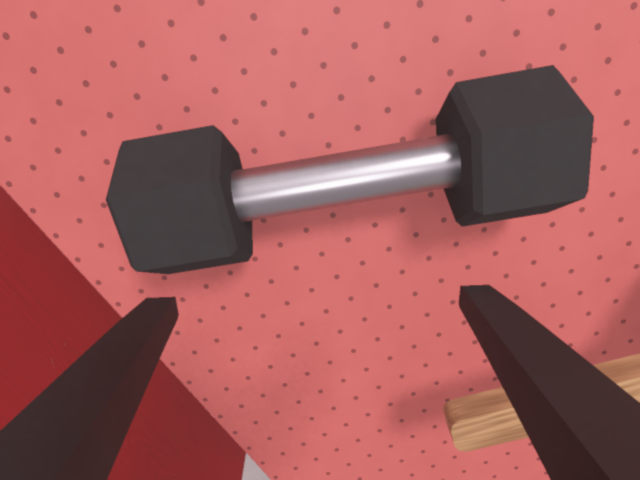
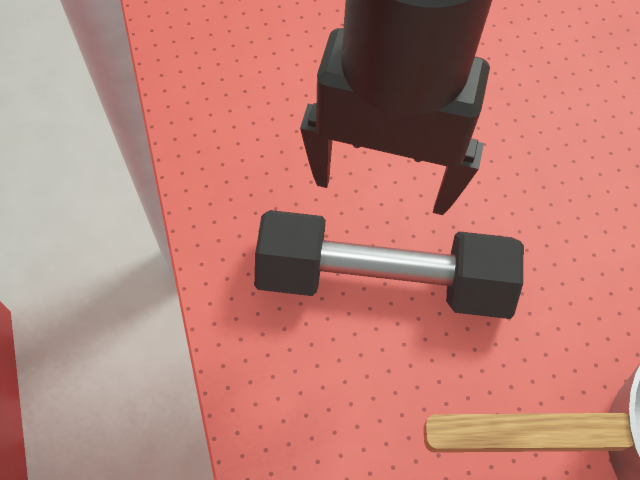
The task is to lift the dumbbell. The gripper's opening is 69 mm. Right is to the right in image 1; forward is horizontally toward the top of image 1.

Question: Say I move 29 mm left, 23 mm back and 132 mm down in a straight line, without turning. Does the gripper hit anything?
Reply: Yes
